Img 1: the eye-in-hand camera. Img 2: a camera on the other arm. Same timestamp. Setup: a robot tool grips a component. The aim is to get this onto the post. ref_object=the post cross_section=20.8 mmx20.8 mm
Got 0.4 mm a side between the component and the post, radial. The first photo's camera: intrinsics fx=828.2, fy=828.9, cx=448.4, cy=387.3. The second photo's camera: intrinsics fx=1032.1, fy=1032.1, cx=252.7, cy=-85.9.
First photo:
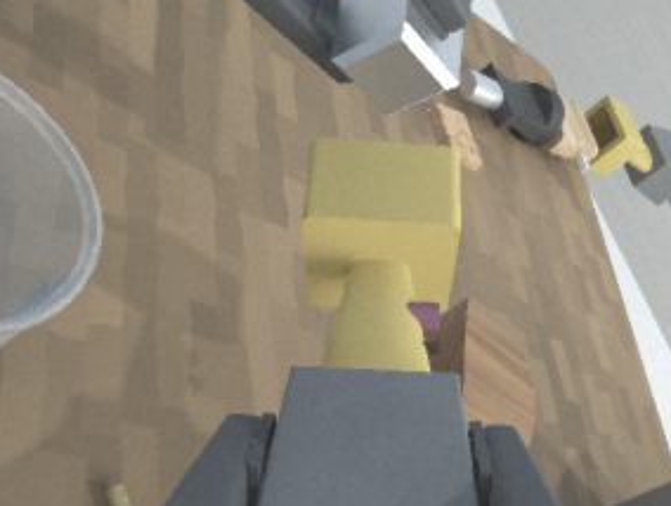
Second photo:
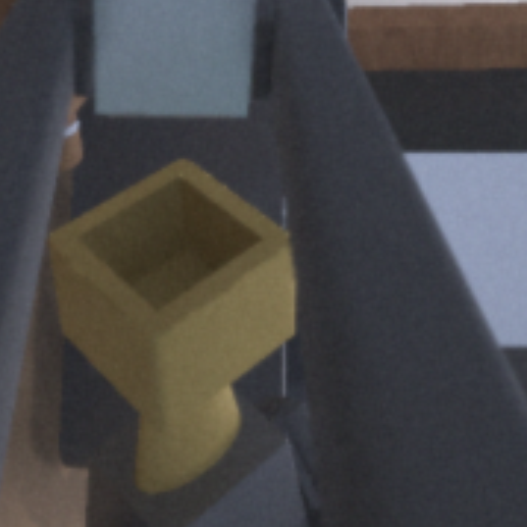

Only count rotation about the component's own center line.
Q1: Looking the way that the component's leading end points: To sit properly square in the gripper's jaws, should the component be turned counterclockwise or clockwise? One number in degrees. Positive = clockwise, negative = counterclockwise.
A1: 0
